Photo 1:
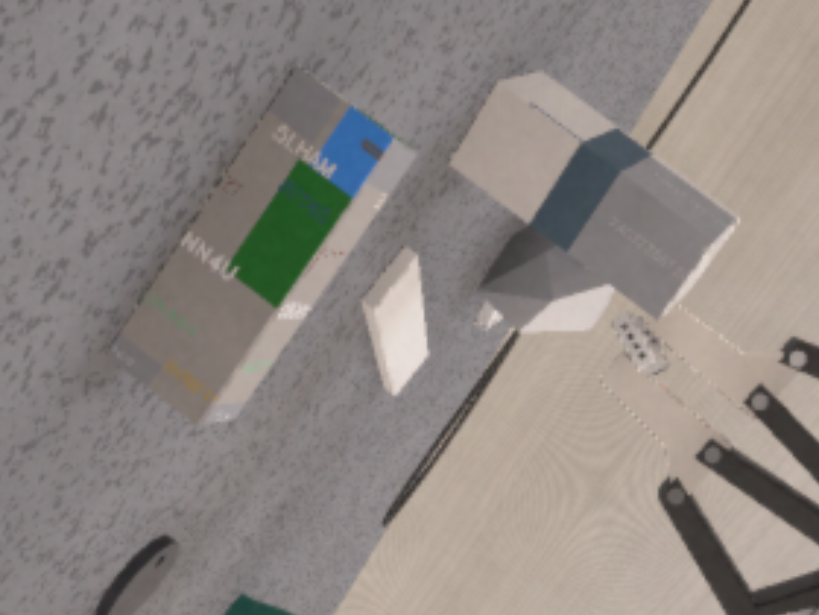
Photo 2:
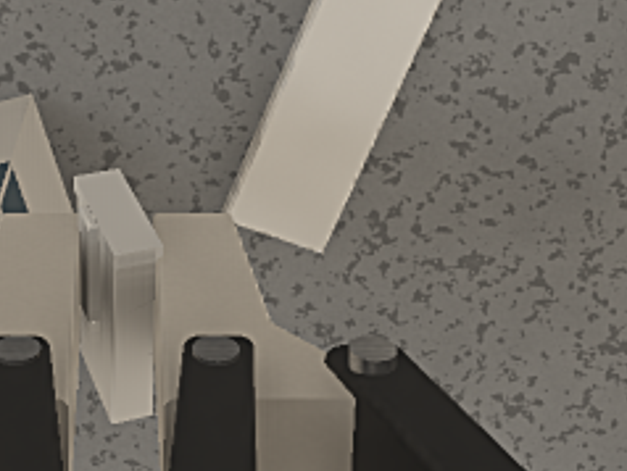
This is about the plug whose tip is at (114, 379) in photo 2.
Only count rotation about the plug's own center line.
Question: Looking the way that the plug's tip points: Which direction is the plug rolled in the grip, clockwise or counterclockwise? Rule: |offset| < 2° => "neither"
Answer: Counterclockwise
